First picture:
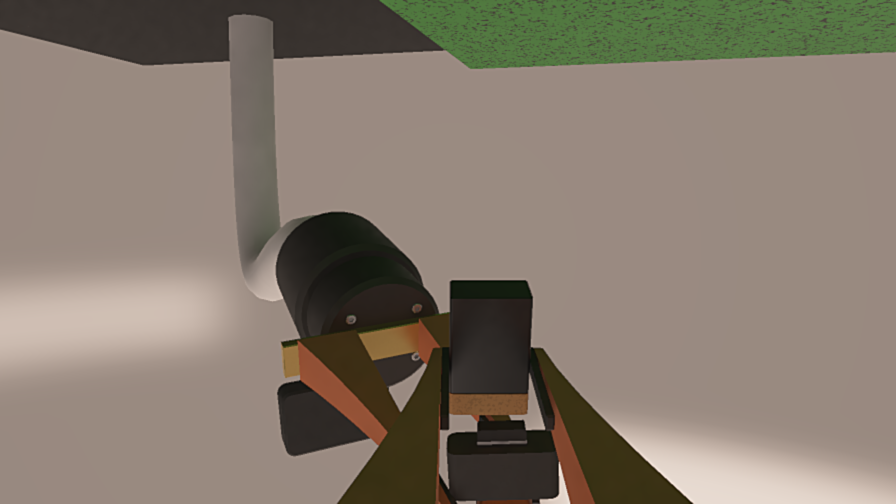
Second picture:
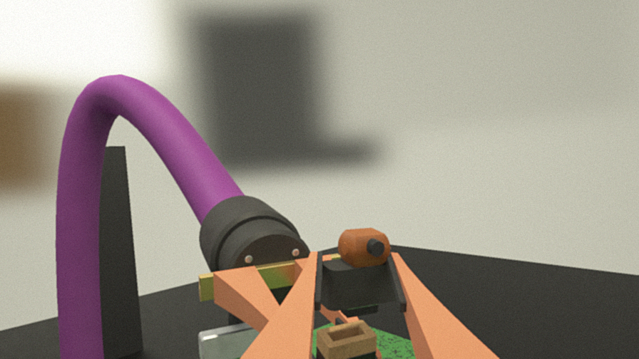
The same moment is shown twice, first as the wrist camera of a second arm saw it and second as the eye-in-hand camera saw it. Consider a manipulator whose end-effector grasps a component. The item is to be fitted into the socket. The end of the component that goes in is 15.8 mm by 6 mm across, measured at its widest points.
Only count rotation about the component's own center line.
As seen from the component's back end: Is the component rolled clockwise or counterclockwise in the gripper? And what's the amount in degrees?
Counterclockwise, 27°
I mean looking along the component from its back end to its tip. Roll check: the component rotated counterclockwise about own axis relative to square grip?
Yes
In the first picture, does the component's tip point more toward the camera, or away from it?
Toward
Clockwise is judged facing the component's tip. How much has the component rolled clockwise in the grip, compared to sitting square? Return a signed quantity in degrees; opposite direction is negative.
27
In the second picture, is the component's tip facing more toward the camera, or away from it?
Away
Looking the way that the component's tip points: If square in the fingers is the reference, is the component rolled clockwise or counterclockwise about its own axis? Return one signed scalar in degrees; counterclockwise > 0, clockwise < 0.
27
